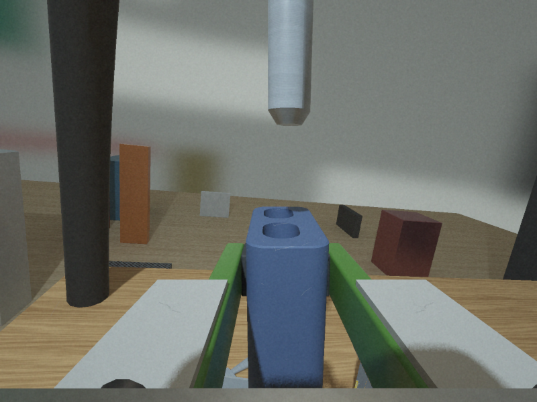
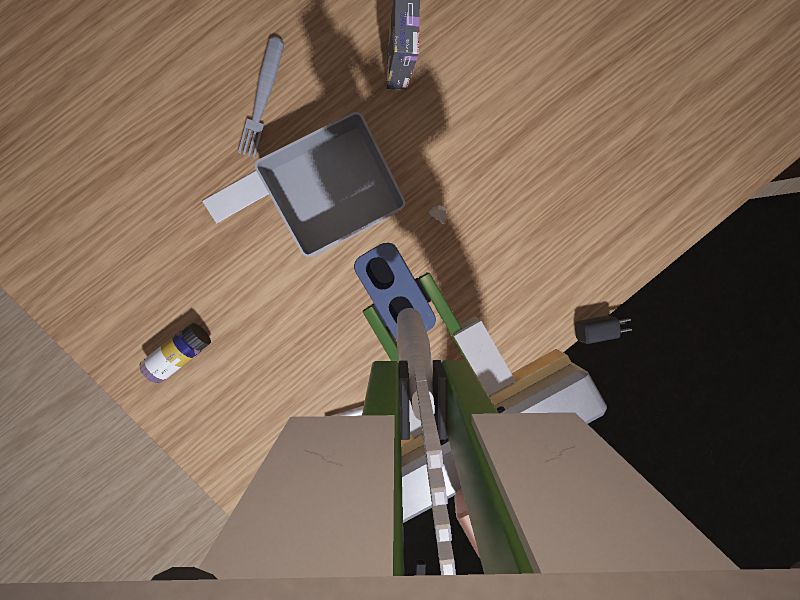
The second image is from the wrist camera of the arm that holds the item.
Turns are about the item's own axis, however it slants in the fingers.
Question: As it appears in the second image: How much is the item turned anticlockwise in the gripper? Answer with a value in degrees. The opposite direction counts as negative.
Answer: 6

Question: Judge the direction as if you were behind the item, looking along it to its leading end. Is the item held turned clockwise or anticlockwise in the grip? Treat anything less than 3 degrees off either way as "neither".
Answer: Anticlockwise

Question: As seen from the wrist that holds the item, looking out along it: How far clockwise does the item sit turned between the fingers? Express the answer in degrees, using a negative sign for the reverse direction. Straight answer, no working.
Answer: -6

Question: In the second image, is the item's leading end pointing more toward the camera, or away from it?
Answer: Away
